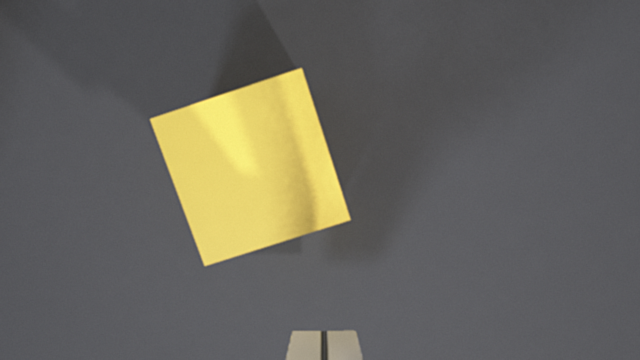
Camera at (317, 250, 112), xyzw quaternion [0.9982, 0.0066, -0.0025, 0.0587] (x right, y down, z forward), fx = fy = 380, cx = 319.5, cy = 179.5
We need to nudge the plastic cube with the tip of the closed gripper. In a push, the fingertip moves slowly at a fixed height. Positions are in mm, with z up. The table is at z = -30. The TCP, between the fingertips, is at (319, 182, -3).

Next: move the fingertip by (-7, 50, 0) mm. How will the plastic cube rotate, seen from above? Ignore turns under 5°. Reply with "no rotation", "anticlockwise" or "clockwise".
anticlockwise

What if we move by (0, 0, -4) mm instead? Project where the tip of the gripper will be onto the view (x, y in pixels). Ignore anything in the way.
(324, 343)
